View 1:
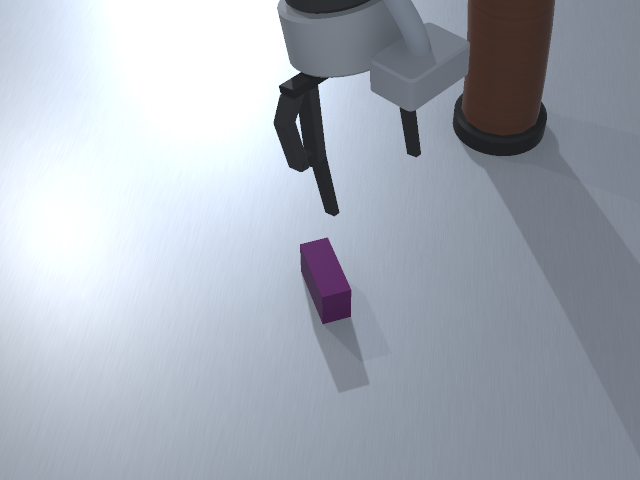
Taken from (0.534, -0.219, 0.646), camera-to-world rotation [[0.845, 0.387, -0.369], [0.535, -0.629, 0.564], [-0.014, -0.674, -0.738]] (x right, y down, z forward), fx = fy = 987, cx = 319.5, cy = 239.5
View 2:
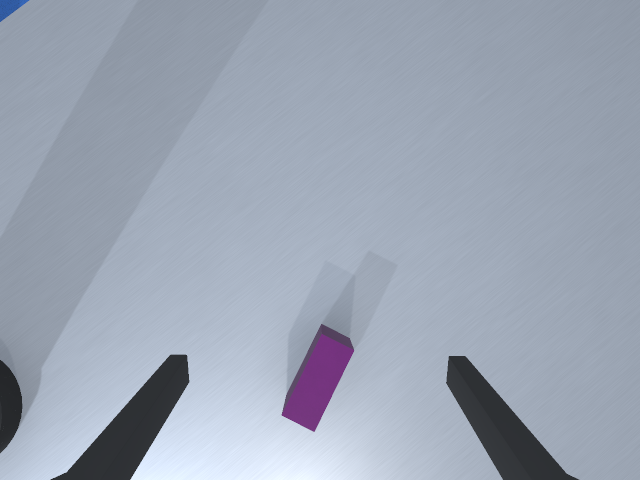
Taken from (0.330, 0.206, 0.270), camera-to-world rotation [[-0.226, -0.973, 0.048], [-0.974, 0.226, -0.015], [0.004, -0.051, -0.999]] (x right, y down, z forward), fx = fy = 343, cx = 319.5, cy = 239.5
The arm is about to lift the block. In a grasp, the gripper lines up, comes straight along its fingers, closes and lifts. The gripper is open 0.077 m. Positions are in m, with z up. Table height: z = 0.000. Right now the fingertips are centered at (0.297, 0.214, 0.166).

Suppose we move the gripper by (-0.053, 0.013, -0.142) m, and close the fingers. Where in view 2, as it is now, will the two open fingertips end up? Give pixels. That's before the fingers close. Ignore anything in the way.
(262, 381) and (372, 382)

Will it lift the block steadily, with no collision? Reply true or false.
true

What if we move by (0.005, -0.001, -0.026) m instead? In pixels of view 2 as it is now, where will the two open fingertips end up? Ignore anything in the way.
(215, 331) and (420, 332)

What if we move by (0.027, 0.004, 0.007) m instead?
(145, 286) and (420, 287)

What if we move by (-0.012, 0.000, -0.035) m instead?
(228, 371) and (422, 372)
